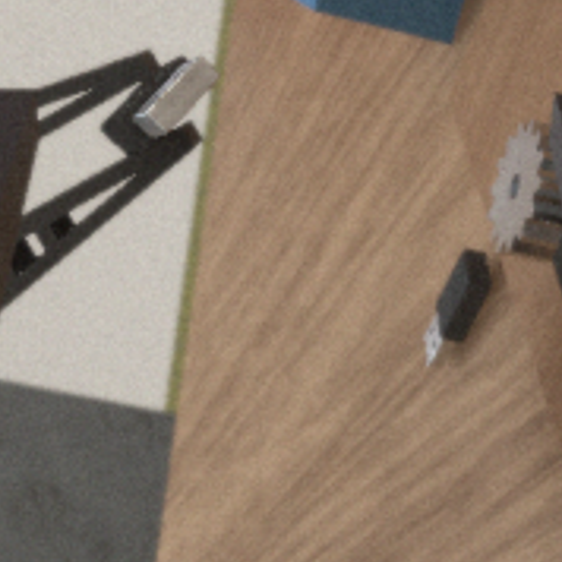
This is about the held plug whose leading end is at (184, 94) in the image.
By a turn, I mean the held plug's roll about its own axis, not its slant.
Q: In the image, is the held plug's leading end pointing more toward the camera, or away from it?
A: toward

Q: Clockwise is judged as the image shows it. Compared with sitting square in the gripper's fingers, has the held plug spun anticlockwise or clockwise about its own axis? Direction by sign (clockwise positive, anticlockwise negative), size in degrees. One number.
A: -15.8
